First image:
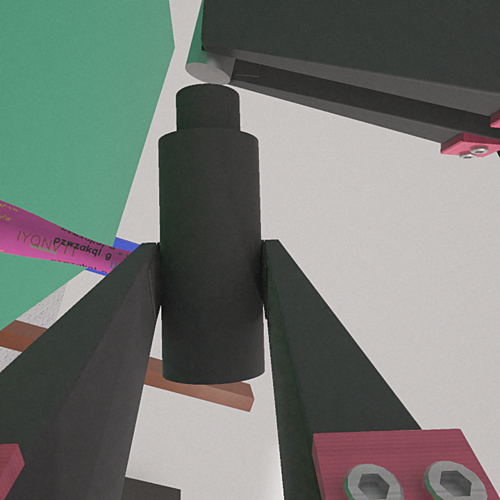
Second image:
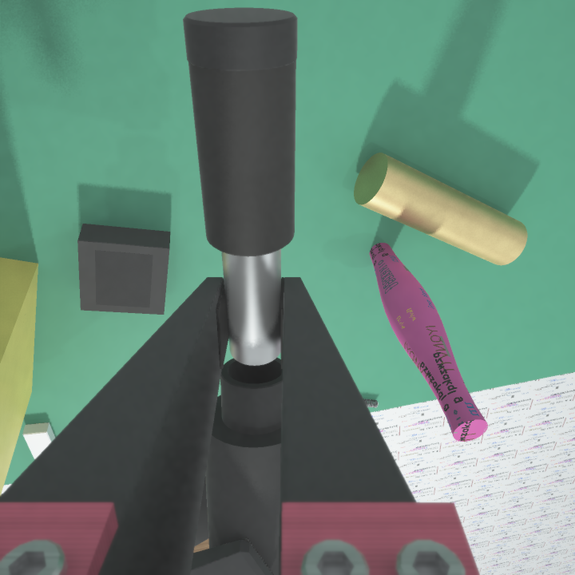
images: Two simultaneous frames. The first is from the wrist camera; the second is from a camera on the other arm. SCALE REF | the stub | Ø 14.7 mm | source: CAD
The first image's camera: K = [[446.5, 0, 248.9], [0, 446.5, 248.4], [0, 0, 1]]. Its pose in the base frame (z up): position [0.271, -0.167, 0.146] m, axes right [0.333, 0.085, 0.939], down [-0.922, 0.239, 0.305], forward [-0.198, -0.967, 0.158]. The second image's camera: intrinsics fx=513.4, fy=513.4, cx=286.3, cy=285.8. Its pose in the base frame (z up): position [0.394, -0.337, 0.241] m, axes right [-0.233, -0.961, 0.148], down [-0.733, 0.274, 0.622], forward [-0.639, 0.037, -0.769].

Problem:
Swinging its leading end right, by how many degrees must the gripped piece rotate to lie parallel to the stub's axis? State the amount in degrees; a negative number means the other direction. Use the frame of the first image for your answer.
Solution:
14.8

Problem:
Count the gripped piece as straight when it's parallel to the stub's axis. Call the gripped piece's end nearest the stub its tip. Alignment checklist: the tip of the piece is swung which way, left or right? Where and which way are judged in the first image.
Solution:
left

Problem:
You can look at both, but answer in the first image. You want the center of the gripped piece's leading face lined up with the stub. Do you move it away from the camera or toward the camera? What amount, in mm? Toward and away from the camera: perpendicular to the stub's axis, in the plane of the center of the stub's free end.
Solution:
away, 0.6 mm

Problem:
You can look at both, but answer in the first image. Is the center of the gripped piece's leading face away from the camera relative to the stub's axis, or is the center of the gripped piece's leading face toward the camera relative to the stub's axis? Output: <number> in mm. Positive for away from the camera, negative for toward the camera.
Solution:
-0.6

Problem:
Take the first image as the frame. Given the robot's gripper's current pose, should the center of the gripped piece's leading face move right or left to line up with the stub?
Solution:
left

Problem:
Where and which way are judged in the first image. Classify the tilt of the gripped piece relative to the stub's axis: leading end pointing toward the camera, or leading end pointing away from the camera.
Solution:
away

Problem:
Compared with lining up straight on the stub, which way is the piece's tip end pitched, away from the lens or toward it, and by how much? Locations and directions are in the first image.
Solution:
Away from the lens, 3.2°
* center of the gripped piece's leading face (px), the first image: (207, 96)
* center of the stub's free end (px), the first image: (207, 74)
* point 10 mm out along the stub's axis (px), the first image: (200, 104)
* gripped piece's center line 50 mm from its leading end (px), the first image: (211, 253)
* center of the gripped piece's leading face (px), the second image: (255, 369)
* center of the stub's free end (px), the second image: (255, 347)
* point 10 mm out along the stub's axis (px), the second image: (256, 372)
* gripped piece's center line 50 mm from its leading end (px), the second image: (256, 507)
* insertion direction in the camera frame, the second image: [0.00, -0.82, -0.57]
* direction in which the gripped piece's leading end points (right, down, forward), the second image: [0.01, -0.94, -0.34]
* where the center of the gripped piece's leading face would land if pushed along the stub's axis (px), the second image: (254, 351)
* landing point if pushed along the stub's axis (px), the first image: (213, 75)
